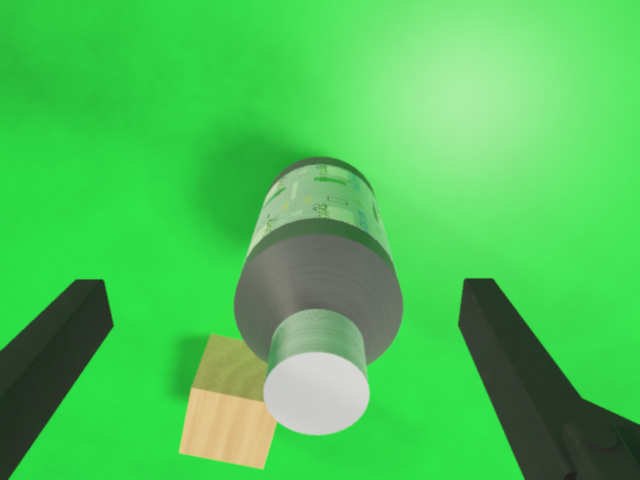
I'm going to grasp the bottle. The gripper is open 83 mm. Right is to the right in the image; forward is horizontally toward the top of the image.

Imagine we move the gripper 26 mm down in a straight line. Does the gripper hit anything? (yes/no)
no
